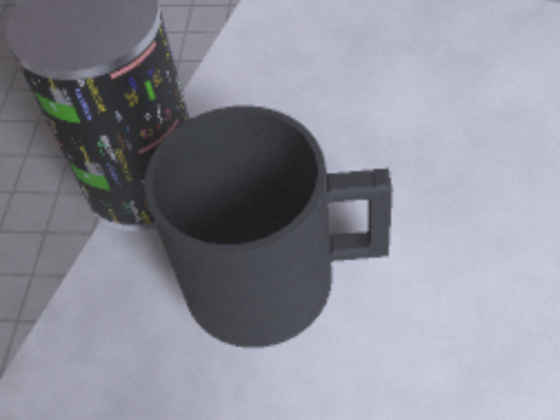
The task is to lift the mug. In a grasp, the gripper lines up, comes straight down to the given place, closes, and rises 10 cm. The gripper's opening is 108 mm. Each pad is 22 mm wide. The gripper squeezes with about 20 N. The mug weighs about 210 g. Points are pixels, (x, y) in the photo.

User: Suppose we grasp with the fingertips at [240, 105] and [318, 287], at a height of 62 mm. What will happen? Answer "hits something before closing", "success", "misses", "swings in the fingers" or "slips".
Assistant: success
